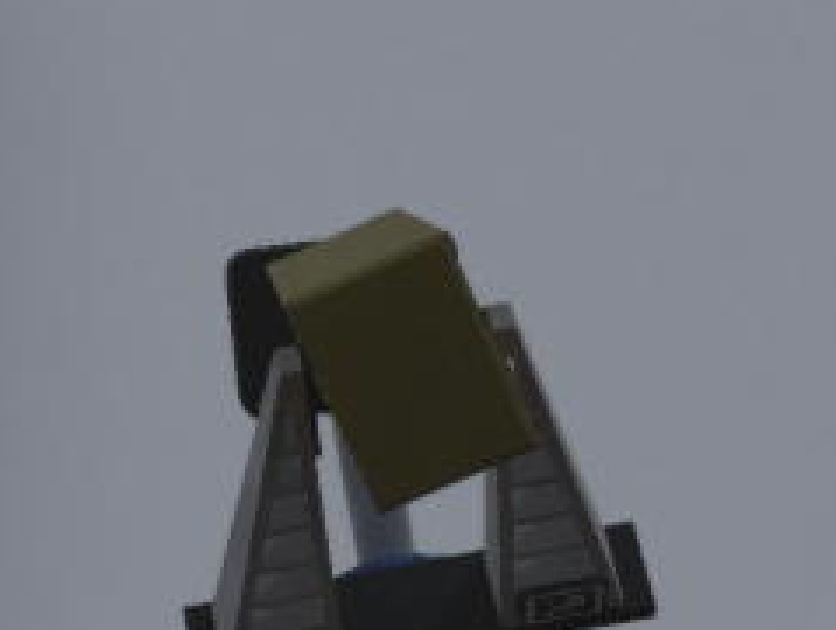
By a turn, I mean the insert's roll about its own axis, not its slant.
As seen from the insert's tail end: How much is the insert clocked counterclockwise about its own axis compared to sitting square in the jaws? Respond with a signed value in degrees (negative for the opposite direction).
-13
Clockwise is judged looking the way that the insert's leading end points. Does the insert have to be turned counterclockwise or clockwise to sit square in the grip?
Counterclockwise
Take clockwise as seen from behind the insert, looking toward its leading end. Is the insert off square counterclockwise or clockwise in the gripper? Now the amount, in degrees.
Clockwise, 13°
